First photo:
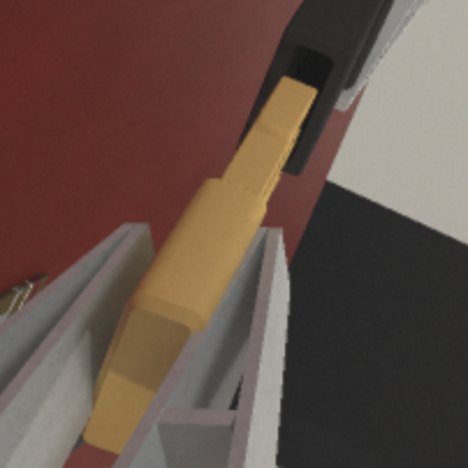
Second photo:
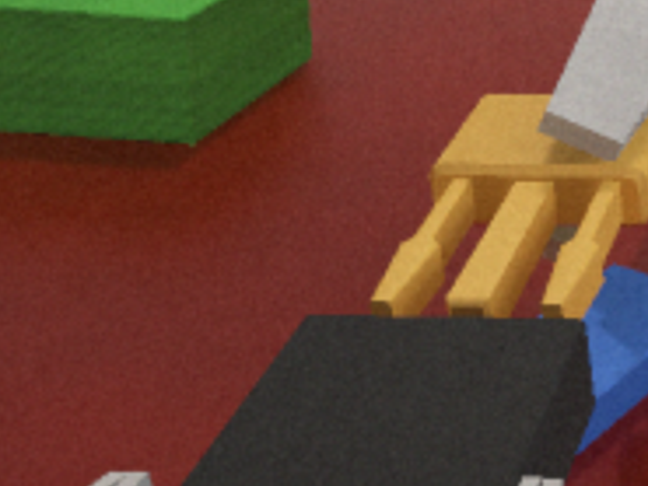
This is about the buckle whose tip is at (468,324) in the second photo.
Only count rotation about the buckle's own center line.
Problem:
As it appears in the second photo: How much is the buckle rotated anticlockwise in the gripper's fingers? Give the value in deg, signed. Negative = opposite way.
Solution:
26
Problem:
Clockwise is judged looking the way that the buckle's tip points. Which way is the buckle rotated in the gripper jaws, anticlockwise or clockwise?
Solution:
Clockwise
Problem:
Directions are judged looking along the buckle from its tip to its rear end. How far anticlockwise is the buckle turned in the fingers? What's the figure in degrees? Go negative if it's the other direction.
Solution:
26
